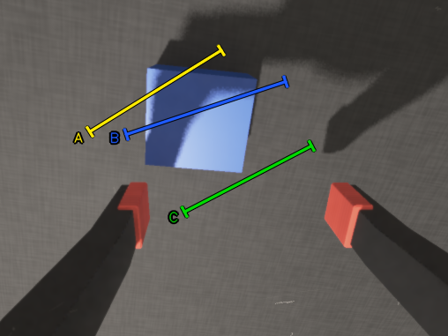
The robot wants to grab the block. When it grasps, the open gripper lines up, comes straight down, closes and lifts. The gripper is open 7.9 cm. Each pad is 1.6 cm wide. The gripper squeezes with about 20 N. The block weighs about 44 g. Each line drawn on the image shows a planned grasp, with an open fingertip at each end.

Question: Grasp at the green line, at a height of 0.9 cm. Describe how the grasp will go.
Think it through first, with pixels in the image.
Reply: Open fingertips: [184, 211] and [311, 145]
Way in: clear.
Between the pads: nothing. They close 0.5 cm to the side of it.
Answer: The fingers miss it, and close on air.
